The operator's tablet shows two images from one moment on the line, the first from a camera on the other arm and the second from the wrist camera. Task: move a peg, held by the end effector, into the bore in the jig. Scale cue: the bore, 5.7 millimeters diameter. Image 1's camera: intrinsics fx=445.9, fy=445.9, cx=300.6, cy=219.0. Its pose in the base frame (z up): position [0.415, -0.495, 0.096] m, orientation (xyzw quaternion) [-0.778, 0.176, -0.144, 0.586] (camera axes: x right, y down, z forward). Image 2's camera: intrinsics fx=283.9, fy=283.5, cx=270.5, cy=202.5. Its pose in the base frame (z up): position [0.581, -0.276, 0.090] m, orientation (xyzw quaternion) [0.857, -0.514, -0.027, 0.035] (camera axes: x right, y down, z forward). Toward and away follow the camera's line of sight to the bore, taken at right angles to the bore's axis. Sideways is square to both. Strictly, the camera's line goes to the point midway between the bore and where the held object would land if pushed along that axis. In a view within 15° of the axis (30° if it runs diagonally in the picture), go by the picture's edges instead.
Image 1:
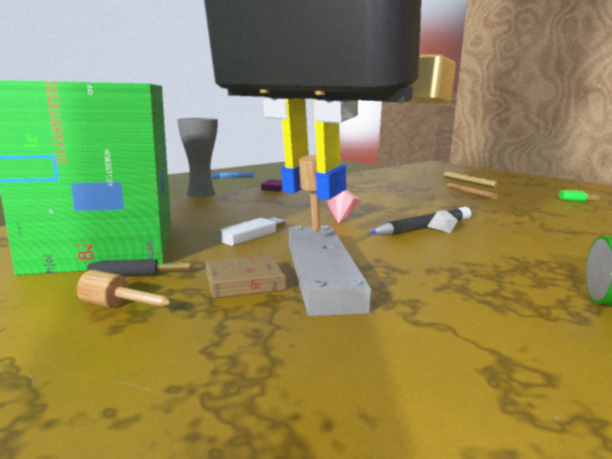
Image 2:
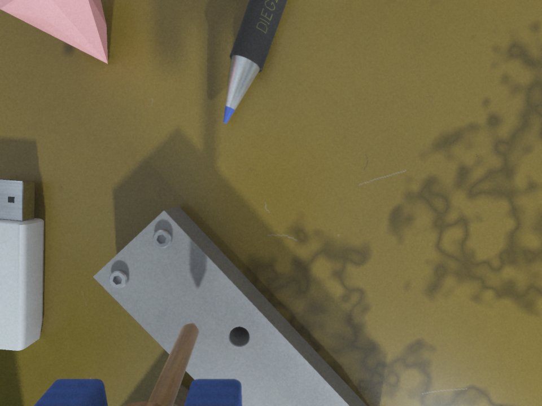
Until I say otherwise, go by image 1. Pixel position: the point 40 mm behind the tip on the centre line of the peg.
[313, 167]

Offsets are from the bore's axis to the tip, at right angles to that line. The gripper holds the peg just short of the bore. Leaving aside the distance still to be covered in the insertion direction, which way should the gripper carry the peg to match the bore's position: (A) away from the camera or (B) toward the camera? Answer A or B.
B

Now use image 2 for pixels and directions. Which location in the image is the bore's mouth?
[239, 336]

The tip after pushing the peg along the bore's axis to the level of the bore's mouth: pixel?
[197, 316]

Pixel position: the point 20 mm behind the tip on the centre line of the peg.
[166, 390]

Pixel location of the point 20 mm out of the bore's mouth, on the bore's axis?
[228, 388]

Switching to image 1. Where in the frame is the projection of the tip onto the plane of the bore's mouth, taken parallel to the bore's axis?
[316, 240]

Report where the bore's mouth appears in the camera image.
[328, 247]

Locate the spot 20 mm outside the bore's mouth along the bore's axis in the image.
[329, 213]

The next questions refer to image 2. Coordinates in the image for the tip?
[192, 324]

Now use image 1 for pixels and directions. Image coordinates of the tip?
[316, 232]

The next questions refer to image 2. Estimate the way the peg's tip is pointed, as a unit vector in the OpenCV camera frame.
[0.00, -0.24, 0.97]

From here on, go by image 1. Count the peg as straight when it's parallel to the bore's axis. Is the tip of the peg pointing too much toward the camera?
No

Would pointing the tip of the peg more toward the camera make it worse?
No

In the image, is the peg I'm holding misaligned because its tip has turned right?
Yes
